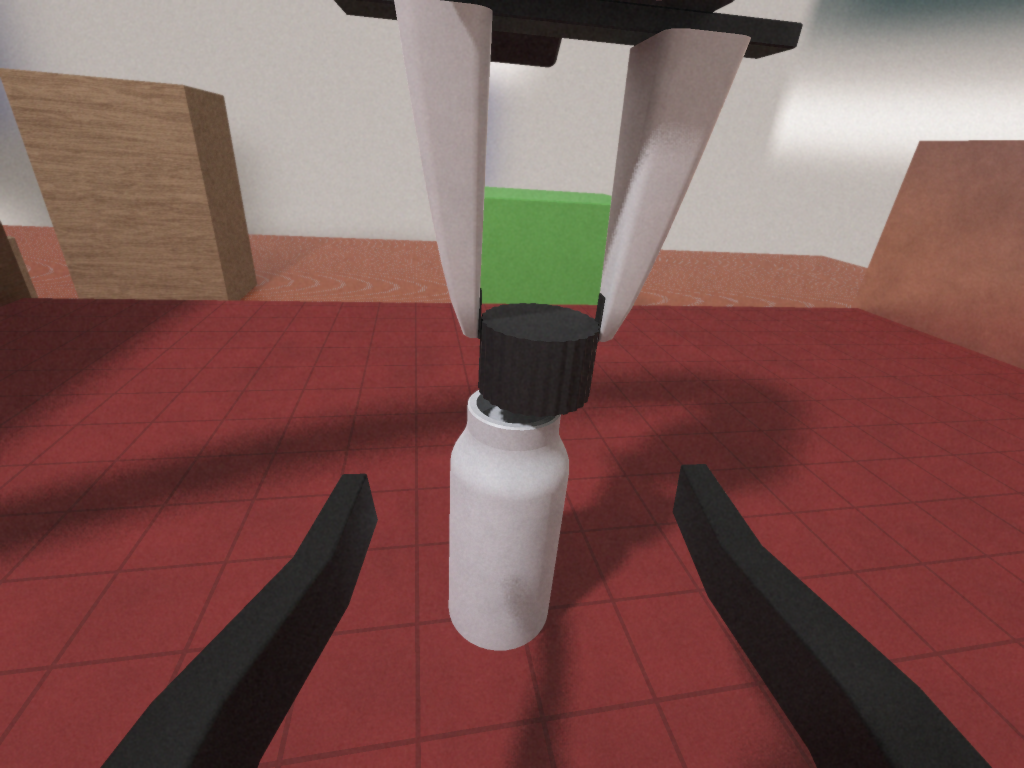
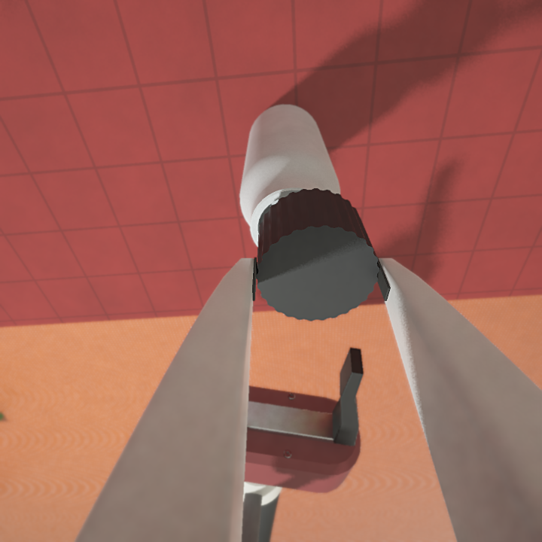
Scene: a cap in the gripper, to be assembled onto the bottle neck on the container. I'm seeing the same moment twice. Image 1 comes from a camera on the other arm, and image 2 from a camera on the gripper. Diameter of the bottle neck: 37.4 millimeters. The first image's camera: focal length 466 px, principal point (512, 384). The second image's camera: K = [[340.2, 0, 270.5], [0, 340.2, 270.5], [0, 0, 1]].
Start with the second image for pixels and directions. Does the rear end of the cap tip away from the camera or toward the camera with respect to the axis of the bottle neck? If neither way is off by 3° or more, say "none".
none
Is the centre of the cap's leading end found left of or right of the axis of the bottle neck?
right
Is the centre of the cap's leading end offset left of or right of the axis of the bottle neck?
right
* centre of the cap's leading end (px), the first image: (533, 388)
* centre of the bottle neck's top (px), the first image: (514, 403)
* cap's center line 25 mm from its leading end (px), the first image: (539, 328)
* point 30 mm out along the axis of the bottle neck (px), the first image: (520, 332)
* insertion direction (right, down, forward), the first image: [-0.07, 0.89, 0.44]
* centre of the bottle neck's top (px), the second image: (292, 228)
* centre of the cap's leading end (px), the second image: (309, 236)
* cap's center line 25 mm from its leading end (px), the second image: (316, 273)
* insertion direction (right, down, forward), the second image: [0.00, -0.62, 0.79]
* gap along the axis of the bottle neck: 6.7 mm
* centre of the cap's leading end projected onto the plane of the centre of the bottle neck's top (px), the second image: (308, 228)
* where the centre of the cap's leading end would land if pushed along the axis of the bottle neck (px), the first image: (532, 403)
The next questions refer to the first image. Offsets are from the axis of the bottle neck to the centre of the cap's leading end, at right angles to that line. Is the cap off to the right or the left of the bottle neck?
It's off to the right.
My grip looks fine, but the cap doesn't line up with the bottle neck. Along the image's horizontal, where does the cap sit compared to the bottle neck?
To the right of it.
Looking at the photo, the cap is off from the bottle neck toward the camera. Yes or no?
No
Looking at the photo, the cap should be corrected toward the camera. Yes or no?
Yes
